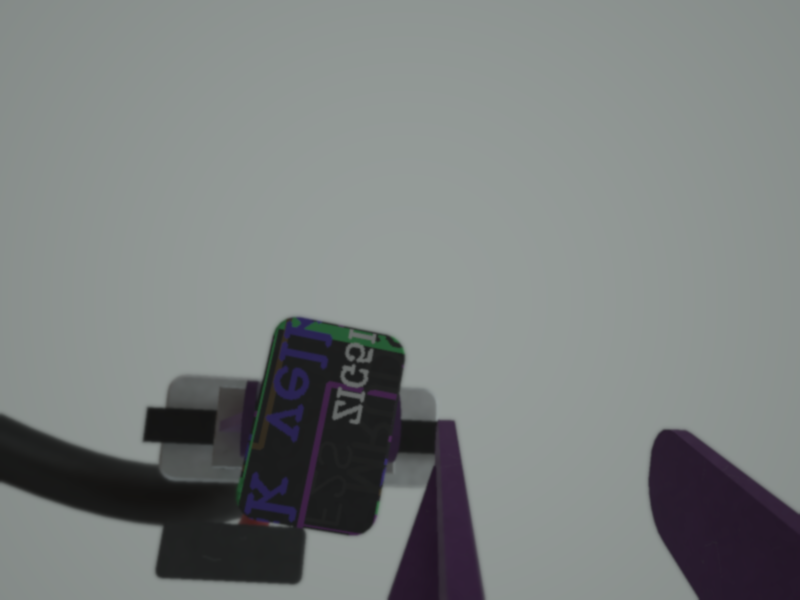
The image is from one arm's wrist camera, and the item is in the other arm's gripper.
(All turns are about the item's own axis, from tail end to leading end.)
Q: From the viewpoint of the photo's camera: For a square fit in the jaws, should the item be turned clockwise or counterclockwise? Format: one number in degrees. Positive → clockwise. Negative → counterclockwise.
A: -8
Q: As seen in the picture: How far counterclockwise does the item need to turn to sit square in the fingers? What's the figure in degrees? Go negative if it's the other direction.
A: 8
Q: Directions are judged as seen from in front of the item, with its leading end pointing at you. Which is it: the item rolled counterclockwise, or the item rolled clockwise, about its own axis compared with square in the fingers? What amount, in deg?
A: Clockwise, 8 deg
